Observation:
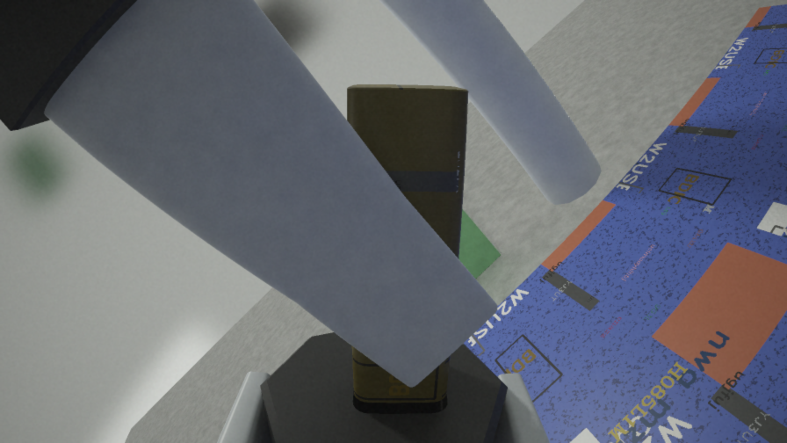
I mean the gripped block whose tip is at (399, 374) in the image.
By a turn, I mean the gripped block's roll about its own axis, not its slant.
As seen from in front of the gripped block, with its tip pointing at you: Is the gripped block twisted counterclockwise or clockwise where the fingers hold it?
Counterclockwise
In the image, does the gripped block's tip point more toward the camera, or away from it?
Away
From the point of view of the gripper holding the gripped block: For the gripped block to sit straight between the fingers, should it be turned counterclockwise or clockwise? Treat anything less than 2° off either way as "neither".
Counterclockwise
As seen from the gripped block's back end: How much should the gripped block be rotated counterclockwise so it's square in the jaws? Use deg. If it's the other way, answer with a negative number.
18
